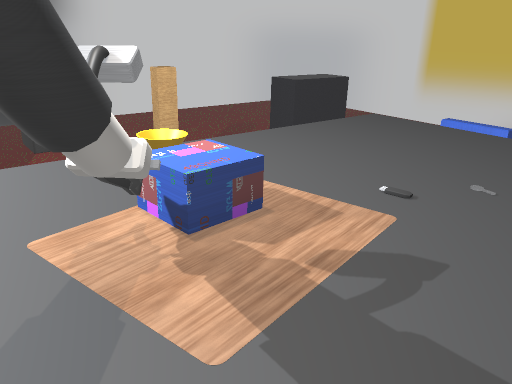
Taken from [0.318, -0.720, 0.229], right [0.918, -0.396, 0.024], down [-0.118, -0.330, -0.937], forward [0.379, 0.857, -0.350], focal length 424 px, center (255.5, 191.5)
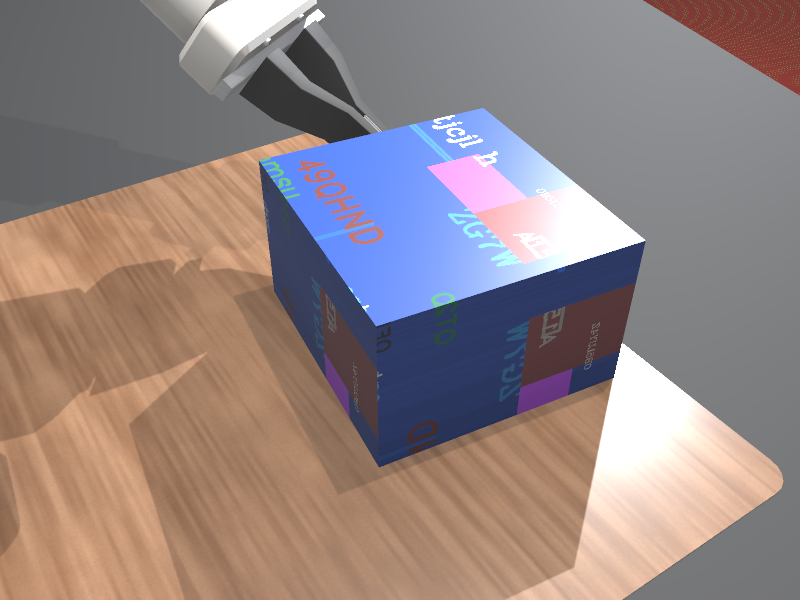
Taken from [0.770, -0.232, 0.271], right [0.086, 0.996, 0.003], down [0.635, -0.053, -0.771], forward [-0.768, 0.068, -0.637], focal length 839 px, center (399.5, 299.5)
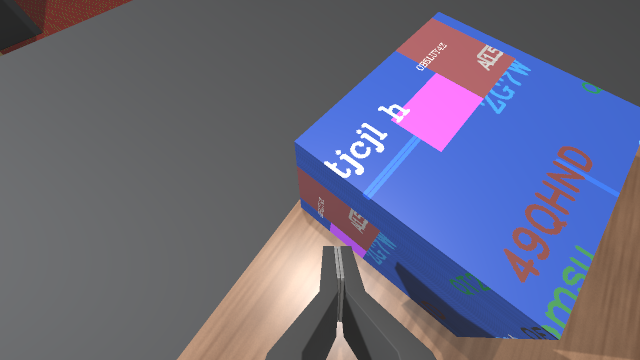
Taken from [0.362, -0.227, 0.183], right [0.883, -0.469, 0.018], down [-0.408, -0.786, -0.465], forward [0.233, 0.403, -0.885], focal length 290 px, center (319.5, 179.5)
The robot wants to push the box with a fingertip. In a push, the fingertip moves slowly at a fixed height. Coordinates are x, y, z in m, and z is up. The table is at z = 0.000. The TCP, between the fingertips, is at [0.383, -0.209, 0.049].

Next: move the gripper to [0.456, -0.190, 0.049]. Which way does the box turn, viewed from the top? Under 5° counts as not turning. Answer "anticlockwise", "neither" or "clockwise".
neither

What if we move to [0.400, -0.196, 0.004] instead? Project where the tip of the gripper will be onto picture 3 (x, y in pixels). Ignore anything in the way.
[345, 249]

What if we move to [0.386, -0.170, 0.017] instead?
[305, 217]

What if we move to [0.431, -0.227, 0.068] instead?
[465, 242]

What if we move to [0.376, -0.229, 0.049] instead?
[345, 317]
